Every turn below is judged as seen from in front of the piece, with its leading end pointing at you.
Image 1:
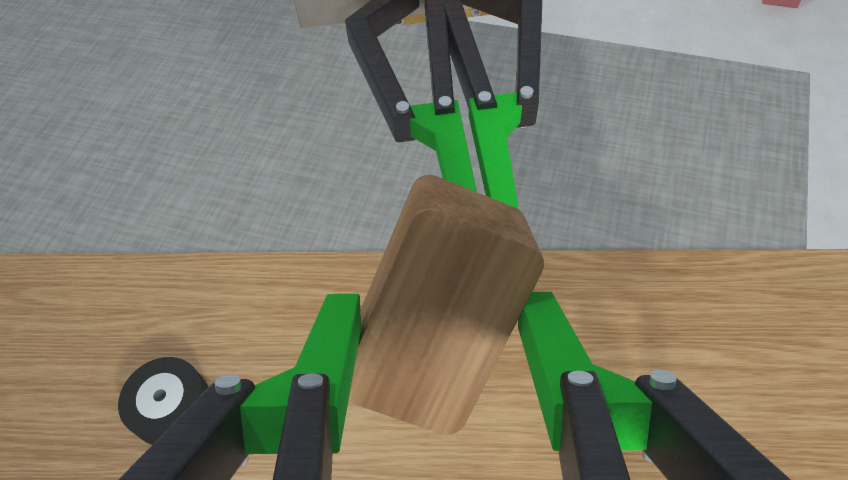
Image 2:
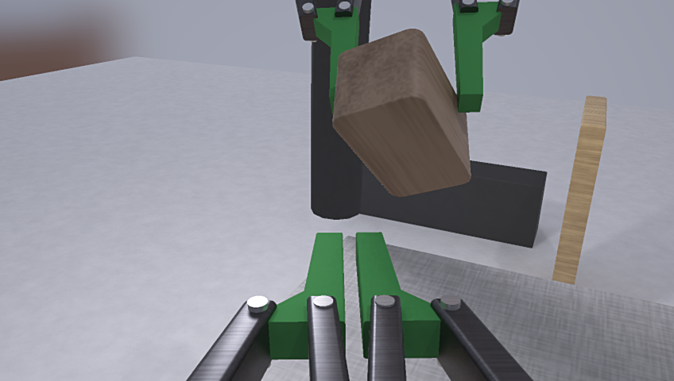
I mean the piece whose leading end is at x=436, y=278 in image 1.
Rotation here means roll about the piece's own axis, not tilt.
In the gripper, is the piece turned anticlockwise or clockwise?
anticlockwise
